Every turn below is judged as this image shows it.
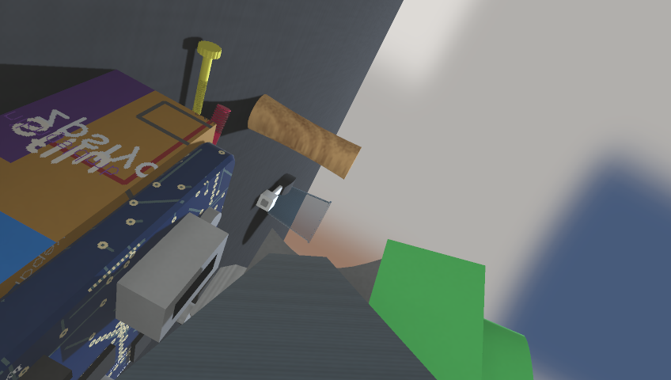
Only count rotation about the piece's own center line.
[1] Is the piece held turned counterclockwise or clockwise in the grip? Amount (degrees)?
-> Counterclockwise, 10°
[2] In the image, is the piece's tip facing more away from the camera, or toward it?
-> Away
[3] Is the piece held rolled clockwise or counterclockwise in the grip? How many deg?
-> Counterclockwise, 10°
